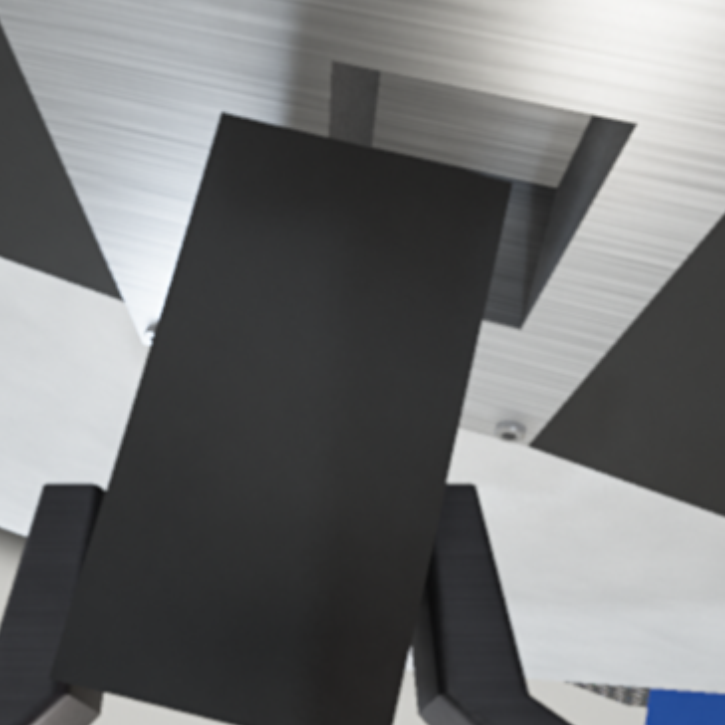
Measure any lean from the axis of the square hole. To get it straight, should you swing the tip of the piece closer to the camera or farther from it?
farther
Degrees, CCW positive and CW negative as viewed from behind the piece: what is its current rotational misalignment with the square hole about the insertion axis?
-5°
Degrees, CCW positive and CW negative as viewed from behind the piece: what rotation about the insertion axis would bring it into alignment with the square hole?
5°
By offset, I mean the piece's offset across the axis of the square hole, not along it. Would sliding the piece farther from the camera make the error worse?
Yes
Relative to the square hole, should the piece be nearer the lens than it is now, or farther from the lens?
Nearer
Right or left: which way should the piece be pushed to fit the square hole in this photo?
It should be pushed to the right.
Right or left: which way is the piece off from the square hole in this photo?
It's off to the left.
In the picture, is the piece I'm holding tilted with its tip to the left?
Yes
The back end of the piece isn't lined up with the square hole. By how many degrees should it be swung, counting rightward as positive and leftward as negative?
-4°
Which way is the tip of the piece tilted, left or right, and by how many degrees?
Left, 4 degrees
